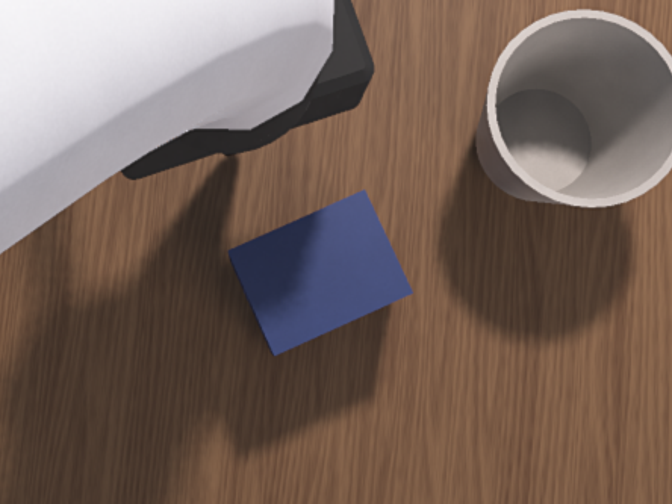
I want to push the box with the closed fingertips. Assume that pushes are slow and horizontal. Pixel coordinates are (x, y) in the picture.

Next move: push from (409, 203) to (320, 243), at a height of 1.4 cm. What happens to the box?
It slides, and turns counterclockwise by about 10° (seen from above).
